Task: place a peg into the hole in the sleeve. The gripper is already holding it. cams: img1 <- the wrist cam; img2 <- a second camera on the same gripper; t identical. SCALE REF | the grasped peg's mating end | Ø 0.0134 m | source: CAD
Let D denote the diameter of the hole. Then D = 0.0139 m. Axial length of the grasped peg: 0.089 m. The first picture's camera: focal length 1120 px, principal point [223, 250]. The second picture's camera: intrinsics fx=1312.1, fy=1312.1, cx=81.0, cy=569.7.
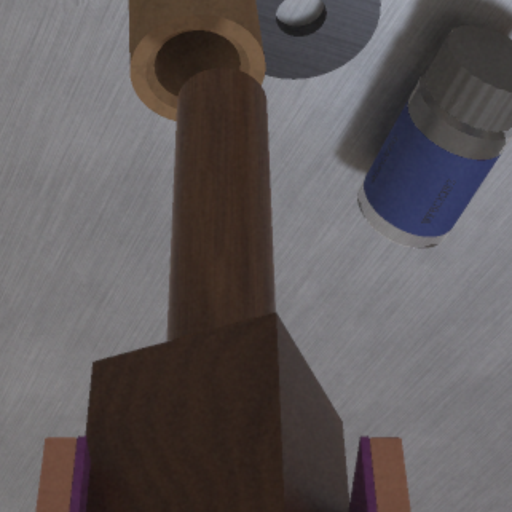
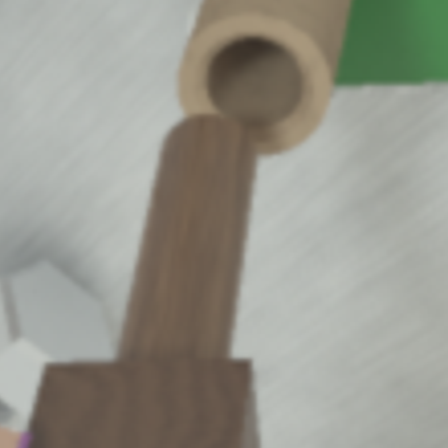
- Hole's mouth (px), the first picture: [197, 71]
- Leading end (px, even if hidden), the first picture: [222, 97]
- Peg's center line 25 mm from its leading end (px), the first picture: [221, 215]
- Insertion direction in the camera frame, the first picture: [-0.07, -0.73, 0.68]
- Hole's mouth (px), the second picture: [252, 89]
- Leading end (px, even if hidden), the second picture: [209, 151]
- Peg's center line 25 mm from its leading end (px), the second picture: [189, 267]
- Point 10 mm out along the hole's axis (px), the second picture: [242, 128]
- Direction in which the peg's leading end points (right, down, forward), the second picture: [0.16, -0.78, 0.61]
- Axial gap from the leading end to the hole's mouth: 12 mm
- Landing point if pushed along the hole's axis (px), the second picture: [223, 105]
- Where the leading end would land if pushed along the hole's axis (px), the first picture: [217, 50]

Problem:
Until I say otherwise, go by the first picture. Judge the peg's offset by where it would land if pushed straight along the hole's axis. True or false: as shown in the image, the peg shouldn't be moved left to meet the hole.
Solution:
False

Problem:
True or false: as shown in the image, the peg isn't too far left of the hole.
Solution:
True

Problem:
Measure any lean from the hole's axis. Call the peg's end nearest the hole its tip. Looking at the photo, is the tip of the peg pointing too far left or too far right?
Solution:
It's pointing too far right.

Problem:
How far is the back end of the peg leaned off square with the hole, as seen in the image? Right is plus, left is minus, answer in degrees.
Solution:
-4°

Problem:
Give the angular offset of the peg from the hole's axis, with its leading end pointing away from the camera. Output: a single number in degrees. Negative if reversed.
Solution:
0

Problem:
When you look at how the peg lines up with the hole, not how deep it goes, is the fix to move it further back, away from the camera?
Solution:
Yes
